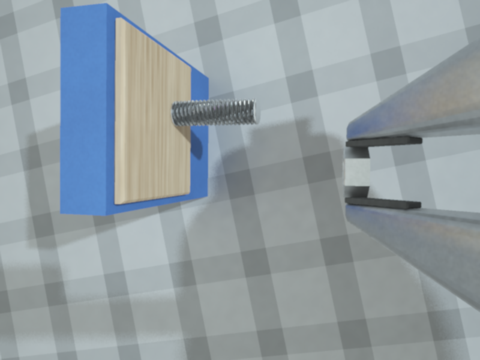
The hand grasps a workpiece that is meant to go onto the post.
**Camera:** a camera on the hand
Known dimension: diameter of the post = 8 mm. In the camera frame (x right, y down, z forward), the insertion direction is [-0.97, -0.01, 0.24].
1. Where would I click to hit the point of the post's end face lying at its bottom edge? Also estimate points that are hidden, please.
(258,124)
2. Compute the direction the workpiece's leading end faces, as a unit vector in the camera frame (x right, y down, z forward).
[-0.97, -0.01, 0.22]
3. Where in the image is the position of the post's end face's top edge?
(258,98)
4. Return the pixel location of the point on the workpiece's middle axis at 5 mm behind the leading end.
(361,172)
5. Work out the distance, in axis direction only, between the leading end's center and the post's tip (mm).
25
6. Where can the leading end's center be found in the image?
(343,172)
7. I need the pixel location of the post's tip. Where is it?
(258,111)
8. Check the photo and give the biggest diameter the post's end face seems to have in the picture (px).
26
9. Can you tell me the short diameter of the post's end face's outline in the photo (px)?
5
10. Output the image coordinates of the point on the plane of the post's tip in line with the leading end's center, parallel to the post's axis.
(260,171)
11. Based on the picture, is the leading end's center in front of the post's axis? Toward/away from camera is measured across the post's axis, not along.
no
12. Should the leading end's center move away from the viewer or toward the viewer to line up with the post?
toward
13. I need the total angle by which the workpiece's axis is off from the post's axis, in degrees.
1
